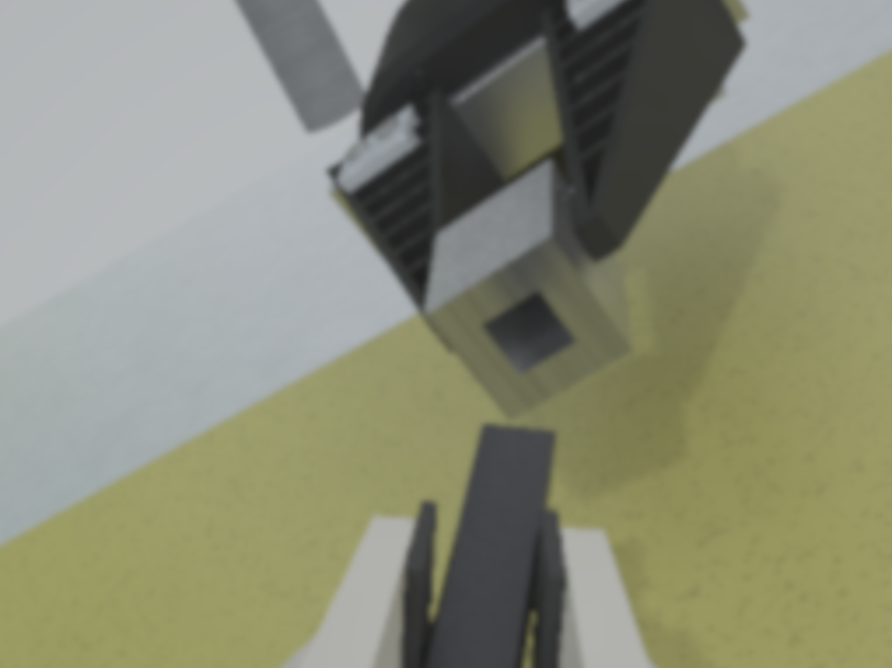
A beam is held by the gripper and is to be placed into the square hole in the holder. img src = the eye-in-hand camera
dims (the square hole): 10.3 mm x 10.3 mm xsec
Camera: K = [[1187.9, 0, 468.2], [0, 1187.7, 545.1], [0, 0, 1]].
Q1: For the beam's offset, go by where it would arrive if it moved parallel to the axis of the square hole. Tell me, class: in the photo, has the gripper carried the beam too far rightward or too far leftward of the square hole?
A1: It has carried it too far leftward.
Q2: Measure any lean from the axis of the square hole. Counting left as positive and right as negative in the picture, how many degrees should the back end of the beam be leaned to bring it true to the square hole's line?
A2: -5°
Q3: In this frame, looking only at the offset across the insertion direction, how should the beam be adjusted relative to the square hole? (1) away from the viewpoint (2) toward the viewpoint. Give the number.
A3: 2
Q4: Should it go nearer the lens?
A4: Yes
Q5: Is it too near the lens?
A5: No
